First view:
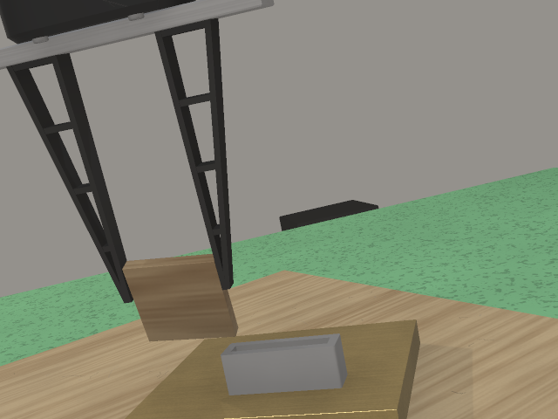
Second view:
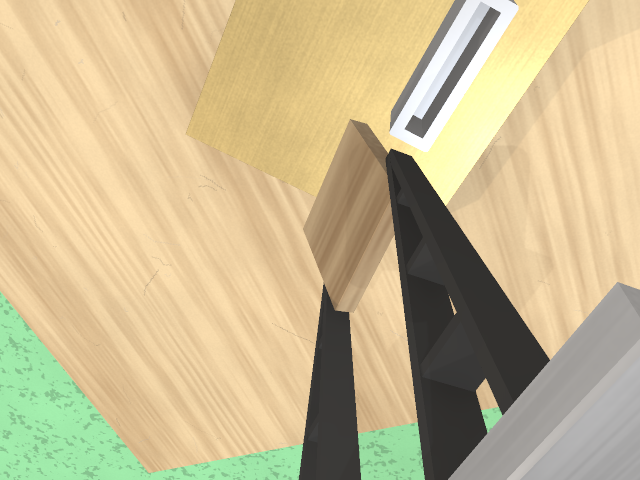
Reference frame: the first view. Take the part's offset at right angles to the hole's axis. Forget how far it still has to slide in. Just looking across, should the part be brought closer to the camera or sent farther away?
closer
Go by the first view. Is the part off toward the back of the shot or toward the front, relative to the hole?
Toward the back
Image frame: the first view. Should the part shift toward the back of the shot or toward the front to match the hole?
Toward the front
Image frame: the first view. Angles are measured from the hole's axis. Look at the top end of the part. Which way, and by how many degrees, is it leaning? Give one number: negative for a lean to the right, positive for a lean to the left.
+3.5°
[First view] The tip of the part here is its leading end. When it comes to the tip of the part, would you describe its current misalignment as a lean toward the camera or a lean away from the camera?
Away
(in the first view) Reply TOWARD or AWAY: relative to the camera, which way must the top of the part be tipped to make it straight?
AWAY
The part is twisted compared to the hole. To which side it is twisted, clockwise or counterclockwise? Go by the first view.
Counterclockwise
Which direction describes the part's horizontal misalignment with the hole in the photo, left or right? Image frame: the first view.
Left
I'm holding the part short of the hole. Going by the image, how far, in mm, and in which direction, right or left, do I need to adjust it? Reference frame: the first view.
30.8 mm, right
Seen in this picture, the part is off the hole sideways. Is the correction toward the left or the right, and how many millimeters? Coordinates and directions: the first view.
Toward the right, 30.8 mm
